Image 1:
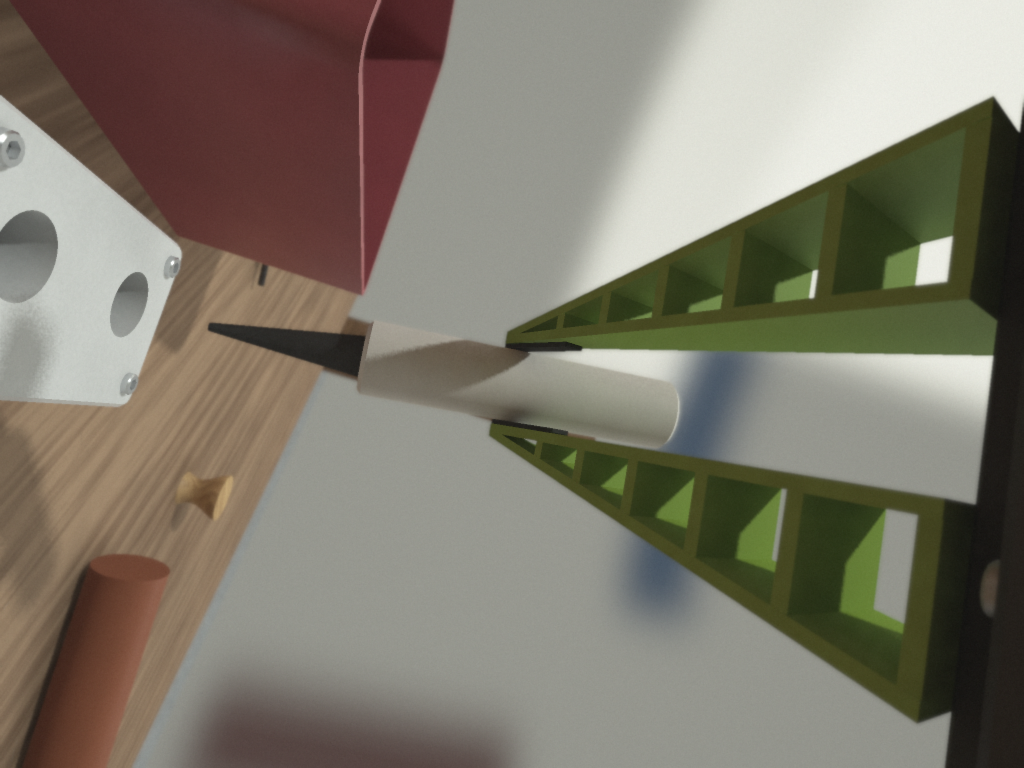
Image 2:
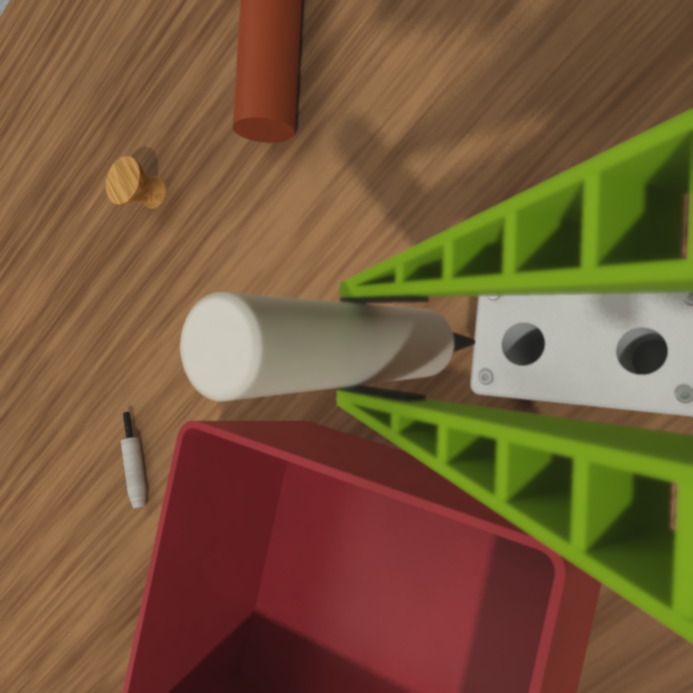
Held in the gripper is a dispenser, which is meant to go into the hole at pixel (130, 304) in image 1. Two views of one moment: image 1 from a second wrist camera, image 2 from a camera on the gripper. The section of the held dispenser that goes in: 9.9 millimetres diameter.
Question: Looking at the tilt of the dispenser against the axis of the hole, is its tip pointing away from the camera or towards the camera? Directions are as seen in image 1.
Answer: Towards
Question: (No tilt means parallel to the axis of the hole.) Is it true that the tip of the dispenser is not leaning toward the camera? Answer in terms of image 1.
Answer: No
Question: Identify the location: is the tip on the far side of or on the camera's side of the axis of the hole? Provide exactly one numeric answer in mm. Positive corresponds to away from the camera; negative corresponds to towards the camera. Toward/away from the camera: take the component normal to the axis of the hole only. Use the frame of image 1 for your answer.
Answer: 12.1
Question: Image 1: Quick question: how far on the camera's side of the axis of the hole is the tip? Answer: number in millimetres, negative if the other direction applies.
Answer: -12.1
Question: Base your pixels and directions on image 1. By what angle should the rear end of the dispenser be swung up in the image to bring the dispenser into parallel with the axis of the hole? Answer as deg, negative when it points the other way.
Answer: -6
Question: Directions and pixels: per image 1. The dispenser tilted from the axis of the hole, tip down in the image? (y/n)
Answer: Yes
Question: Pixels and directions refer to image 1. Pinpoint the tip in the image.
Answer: (209, 326)
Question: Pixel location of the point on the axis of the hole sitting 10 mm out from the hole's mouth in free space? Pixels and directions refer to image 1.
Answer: (182, 320)
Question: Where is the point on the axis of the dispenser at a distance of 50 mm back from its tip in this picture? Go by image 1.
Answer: (433, 370)
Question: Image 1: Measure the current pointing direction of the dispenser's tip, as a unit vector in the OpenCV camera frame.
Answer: [-0.96, -0.19, -0.20]
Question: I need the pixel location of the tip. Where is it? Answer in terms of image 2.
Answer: (472, 341)
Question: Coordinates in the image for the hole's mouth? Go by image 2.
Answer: (522, 344)
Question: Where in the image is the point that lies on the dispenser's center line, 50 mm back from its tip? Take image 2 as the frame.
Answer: (393, 343)
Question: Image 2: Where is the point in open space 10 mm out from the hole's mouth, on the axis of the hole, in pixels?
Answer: (513, 340)
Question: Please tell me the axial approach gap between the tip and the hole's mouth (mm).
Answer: 11.2 mm
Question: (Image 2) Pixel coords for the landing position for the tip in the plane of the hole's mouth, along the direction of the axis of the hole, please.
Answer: (484, 345)
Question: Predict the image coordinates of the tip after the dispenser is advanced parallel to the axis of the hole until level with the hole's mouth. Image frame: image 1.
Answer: (156, 310)
